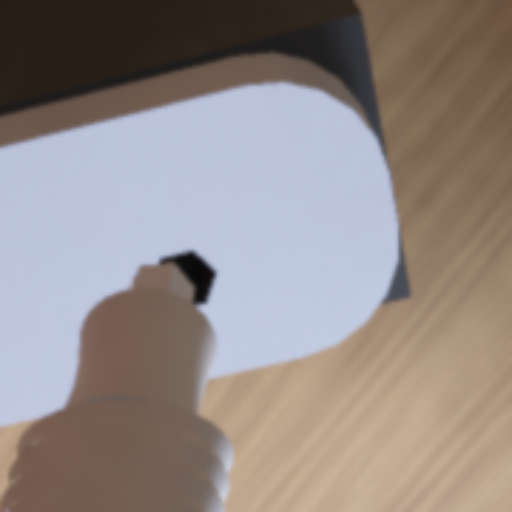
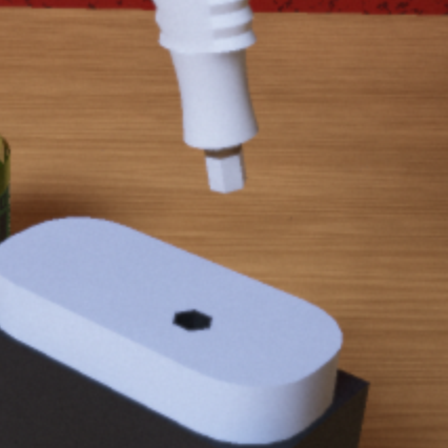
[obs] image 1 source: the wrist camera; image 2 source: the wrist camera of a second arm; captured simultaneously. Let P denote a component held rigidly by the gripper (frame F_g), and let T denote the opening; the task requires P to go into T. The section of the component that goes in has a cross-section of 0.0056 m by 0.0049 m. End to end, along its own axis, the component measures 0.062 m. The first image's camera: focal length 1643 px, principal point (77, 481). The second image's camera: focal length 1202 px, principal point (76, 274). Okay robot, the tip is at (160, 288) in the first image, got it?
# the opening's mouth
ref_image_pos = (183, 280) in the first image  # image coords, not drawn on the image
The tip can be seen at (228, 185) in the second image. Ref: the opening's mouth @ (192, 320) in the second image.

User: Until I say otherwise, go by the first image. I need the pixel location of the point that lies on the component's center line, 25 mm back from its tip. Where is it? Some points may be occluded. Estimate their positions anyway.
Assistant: (117, 478)
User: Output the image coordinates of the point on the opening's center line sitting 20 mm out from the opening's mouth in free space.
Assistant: (194, 373)
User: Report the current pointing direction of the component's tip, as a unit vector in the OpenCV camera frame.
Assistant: [0.16, -0.63, 0.76]
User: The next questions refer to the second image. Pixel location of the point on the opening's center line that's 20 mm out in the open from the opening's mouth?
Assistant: (203, 199)
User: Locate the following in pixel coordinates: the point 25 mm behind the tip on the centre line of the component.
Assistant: (203, 19)
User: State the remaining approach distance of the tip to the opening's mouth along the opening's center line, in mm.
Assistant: 19 mm
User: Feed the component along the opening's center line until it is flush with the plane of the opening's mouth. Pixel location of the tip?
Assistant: (217, 298)
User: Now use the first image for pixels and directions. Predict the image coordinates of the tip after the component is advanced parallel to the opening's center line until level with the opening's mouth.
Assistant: (153, 206)
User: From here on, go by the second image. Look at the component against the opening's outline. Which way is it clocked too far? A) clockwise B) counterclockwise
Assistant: A
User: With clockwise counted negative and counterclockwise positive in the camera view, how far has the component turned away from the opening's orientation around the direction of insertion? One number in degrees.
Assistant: -6°
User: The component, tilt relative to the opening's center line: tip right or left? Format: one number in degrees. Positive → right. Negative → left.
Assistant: 13
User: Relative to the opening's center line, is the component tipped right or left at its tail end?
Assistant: Left
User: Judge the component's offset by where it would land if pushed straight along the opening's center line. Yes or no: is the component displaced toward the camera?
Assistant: No
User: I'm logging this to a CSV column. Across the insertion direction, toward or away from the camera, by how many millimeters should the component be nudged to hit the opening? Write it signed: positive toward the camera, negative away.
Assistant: 7
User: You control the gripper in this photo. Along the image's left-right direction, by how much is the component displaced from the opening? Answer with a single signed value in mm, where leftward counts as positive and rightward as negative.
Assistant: -3 mm
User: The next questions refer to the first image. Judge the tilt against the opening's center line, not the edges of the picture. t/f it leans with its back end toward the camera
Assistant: false
